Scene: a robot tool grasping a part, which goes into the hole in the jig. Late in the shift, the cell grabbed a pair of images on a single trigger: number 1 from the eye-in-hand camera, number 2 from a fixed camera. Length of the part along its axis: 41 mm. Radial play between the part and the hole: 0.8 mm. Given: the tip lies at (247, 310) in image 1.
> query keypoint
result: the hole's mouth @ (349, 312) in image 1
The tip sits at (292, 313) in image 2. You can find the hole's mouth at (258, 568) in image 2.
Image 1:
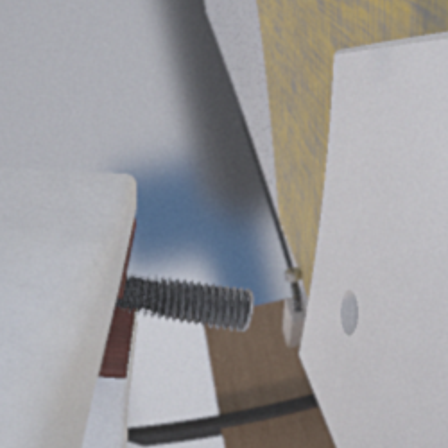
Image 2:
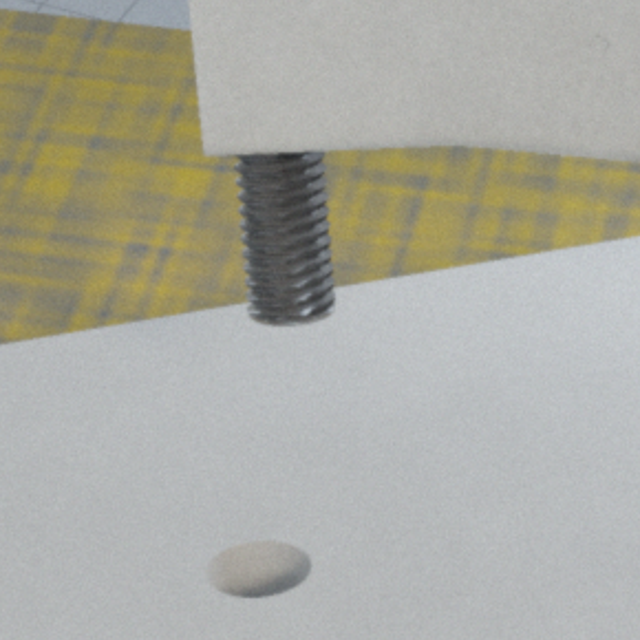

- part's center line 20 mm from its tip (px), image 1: (135, 293)
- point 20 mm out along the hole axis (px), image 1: (253, 315)
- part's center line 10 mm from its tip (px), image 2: (283, 202)
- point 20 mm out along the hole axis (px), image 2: (239, 371)
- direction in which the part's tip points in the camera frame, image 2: [0.08, 0.94, 0.34]
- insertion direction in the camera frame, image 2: [0.08, 0.87, 0.49]
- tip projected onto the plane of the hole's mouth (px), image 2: (311, 533)
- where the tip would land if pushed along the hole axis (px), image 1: (363, 307)

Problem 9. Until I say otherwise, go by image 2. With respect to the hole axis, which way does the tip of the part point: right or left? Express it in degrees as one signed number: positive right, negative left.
0

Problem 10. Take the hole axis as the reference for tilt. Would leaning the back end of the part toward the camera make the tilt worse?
No

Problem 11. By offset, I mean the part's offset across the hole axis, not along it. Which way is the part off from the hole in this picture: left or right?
right

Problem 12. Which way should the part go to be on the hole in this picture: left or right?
left

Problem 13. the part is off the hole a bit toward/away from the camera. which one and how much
away, 5.3 mm

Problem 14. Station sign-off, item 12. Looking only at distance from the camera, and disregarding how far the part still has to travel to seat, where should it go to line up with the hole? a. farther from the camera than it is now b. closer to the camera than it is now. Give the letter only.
b
